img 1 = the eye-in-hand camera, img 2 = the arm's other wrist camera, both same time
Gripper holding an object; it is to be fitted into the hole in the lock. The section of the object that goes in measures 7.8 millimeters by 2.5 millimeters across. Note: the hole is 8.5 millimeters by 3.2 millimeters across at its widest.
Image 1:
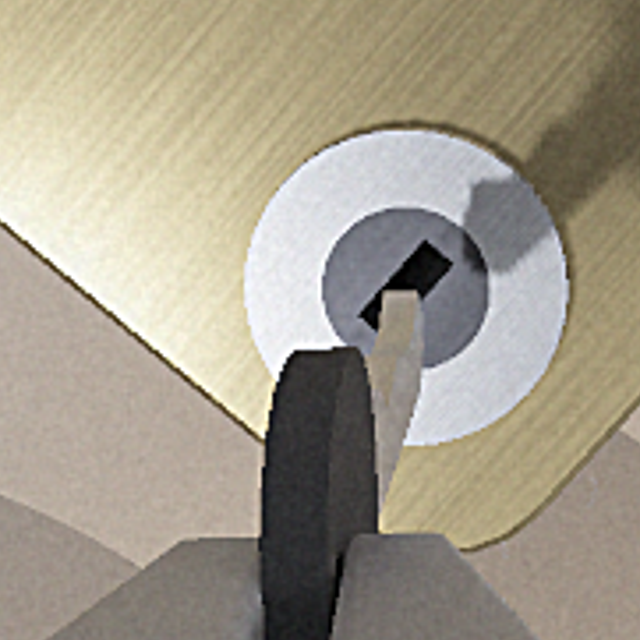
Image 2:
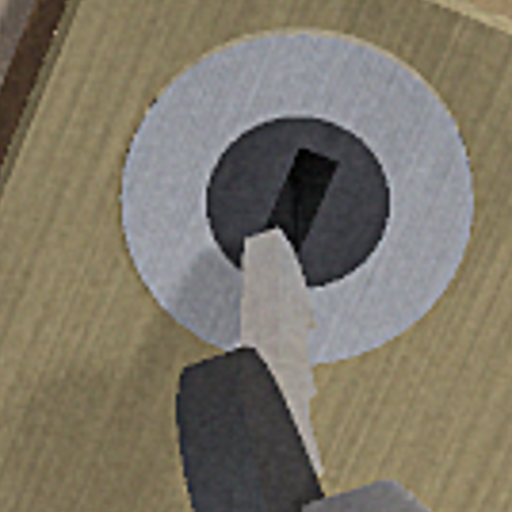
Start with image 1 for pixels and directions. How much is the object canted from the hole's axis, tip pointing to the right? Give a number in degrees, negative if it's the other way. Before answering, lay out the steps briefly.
Tip at (406, 330)
50 mm back along its center line: (308, 585)
If it were straight, that would be at (337, 565)
The difference has a component of 29.7 px to the left
At about 18.58 px/mm, that's 29.7 / 18.58 = 1.6 mm
Its rear end leans asin(1.6 / 50) = 2° that way, so its tip points to the right
Final answer: 2
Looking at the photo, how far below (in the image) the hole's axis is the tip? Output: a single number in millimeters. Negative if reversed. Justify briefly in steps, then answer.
Tip at (406, 330), hole at (405, 289)
Gap along the axis ≈ 12.7 mm
Pushed straight in, it lands at (418, 291)
Its miss has a component of 1.7 px toward the bottom of the picture
Scale that way ≈ 12.01 px/mm
Offset = 1.7 / 12.01 = 0.1 mm
Final answer: 0.1
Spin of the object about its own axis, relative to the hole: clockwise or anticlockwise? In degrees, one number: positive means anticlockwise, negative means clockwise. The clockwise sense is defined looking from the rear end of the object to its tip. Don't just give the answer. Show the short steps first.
Across its tip, its midline runs from (389, 330) to (423, 330)
Matched to the hole, that would run from (393, 320) to (419, 341)
So it's rolled about 42° anticlockwise
Final answer: 42
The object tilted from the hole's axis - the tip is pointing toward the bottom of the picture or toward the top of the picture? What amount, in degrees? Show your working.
Tip at (406, 330)
50 mm back along its center line: (308, 585)
If it were straight, that would be at (337, 565)
The difference has a component of 19.8 px toward the bottom of the picture
At about 17.85 px/mm, that's 19.8 / 17.85 = 1.1 mm
Its rear end leans asin(1.1 / 50) = 1° that way, so its tip points toward the top of the picture
Final answer: Up, 1 degree
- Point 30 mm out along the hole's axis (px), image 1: (373, 392)
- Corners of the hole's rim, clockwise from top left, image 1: (424, 238), (454, 264), (387, 340), (357, 315)
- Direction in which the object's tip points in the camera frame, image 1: [0.05, -0.16, 0.99]
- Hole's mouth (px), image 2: (298, 203)
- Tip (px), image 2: (281, 268)
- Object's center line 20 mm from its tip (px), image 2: (281, 379)
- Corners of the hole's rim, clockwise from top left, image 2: (299, 146), (339, 161), (296, 259), (256, 244)
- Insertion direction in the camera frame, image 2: [-0.07, -0.28, 0.96]
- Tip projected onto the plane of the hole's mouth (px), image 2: (285, 205)
